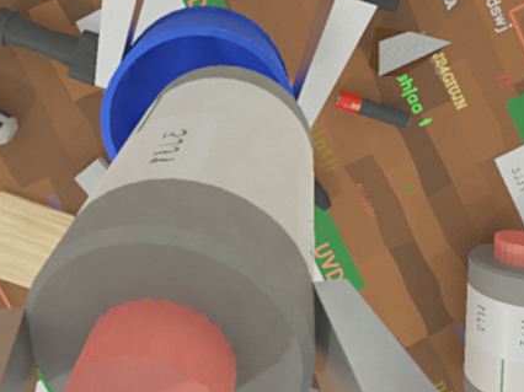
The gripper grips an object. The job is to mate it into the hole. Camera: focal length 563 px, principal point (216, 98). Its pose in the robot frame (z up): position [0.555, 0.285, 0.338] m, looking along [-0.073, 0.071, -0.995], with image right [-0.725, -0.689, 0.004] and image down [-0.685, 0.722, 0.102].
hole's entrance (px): (199, 124)
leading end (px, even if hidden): (227, 143)
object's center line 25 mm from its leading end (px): (215, 183)
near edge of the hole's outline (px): (204, 35)
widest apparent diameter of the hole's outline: 180 px
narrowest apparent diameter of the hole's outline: 170 px
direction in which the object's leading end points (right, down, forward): [0.15, -0.37, 0.92]
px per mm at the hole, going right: 3.0
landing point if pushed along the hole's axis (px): (227, 131)
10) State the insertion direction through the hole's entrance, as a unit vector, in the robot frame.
[0.10, -0.14, -0.99]
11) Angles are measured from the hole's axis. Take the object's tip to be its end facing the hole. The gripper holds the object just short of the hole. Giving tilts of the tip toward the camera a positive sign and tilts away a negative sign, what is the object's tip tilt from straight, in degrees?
+7°
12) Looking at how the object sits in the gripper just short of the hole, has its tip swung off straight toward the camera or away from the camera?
Its tip has swung 7° toward the camera.
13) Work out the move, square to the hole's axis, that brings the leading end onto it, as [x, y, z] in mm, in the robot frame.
[8.6, 4.9, 0.2]
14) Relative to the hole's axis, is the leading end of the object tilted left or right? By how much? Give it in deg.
7° right
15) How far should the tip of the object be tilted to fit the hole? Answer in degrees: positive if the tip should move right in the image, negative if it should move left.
-7°
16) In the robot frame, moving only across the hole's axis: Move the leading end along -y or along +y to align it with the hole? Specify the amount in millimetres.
4.9 mm +y
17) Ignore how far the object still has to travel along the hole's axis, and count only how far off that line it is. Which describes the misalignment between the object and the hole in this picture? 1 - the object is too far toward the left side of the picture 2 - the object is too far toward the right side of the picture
2
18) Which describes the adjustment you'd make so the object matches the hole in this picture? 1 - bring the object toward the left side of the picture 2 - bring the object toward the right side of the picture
1
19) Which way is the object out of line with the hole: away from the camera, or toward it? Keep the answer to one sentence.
It is out of line away from the camera.
